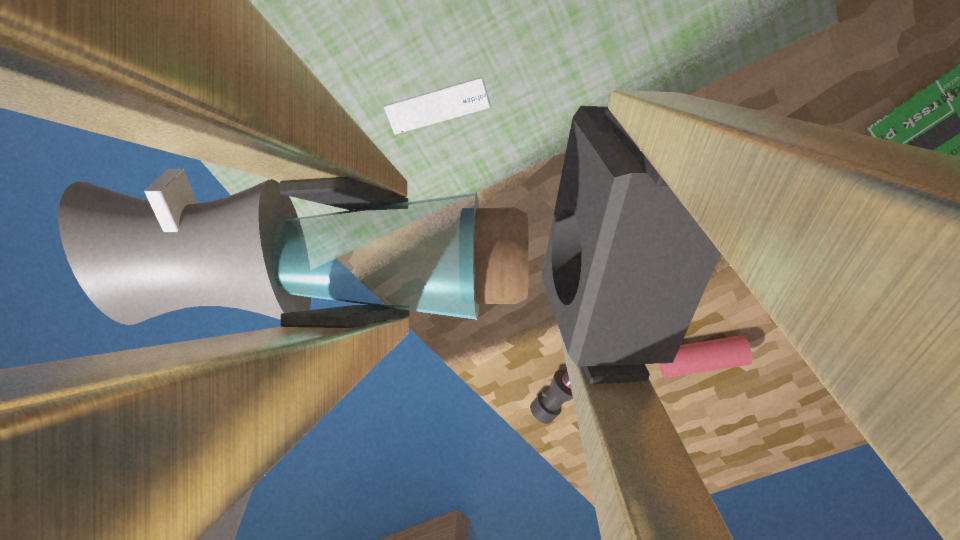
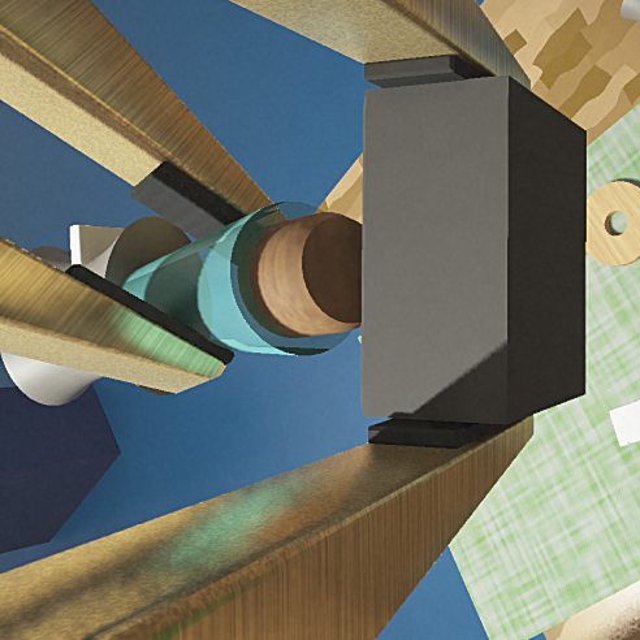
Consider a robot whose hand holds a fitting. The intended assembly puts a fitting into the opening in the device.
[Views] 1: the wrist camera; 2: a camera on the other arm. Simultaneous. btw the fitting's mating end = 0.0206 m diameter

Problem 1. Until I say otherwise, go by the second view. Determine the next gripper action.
Tilt the fitting's tail end 7° toward the top of the picture and 9° toward the viewer, pivoting on its leading end. Move the fitting 3.8 mm toward the bottom of the picture and 4.4 mm away from the viewer. Then guide it straight in.
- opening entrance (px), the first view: [565, 257]
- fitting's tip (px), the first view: [526, 255]
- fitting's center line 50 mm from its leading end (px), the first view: [298, 256]
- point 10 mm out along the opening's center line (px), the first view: [522, 257]
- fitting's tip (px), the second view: [348, 269]
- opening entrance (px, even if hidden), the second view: [416, 291]
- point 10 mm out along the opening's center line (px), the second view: [367, 291]
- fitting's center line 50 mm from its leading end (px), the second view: [168, 303]
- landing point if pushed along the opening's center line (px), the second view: [401, 269]
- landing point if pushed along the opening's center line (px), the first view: [573, 255]
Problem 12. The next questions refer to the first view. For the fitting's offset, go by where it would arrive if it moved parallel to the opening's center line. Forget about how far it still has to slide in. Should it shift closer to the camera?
No
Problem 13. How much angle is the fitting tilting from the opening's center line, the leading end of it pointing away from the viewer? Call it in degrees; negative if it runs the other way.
-11
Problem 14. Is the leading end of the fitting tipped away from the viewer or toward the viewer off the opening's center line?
toward
